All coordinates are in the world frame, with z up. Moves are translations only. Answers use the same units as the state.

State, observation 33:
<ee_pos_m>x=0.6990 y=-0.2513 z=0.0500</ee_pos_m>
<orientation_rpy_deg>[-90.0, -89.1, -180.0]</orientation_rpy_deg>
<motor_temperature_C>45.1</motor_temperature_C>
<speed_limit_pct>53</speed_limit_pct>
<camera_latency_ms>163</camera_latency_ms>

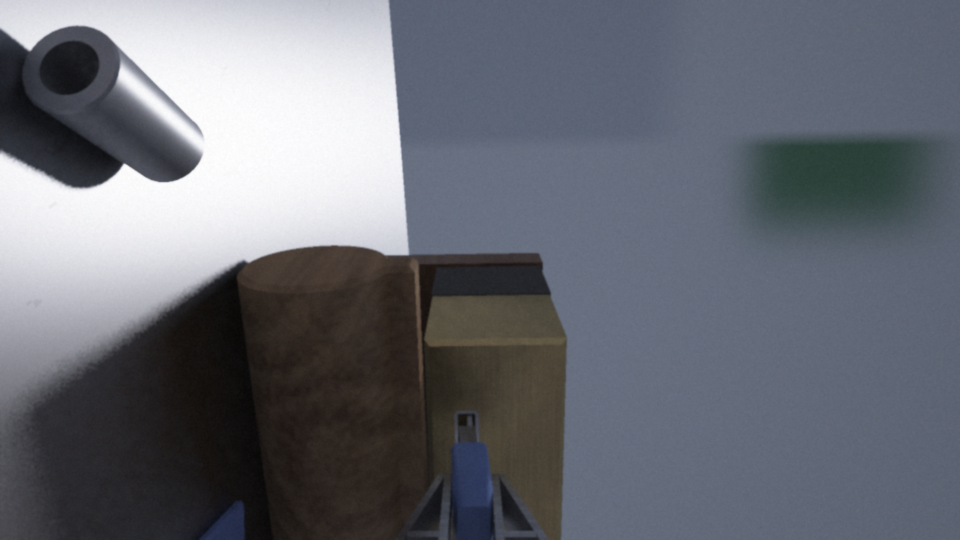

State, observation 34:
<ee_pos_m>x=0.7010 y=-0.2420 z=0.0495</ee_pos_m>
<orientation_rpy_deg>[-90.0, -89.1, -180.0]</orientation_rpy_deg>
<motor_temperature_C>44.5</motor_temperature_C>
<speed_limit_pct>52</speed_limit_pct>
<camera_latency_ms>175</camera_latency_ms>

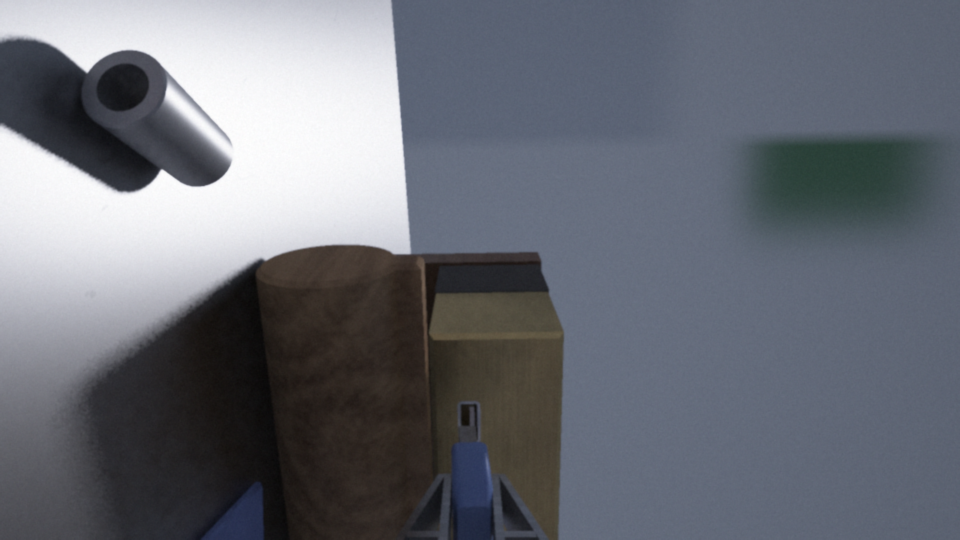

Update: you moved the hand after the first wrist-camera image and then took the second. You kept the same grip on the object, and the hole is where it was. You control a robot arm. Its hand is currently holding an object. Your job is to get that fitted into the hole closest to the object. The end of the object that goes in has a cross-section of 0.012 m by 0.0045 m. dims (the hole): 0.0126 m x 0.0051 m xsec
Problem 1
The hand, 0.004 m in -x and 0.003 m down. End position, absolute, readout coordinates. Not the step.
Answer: x=0.6970 y=-0.2420 z=0.0465
